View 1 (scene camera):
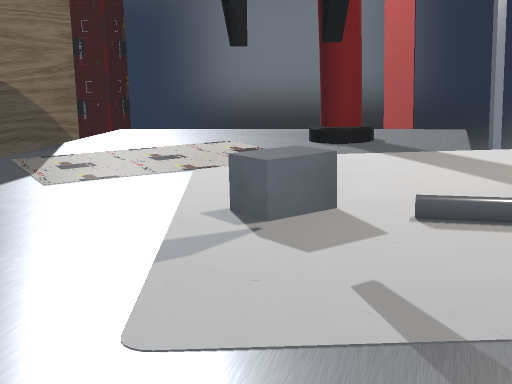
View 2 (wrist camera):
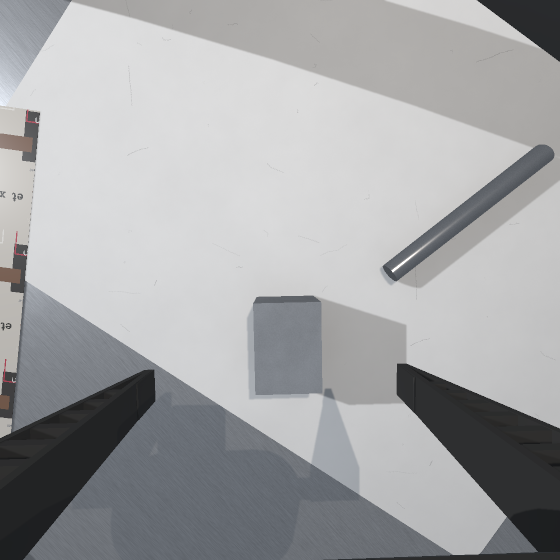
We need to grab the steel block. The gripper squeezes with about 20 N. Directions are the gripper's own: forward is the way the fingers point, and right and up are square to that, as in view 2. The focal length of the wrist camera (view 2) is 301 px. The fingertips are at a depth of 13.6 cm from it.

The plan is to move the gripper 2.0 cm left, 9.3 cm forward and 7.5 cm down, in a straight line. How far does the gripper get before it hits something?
All the way

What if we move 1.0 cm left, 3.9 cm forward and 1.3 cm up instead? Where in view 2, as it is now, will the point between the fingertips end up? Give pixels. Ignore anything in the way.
[258, 335]

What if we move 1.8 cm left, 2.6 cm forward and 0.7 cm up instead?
[242, 351]

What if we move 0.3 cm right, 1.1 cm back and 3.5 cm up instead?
[283, 308]

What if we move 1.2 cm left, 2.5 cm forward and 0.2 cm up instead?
[253, 360]
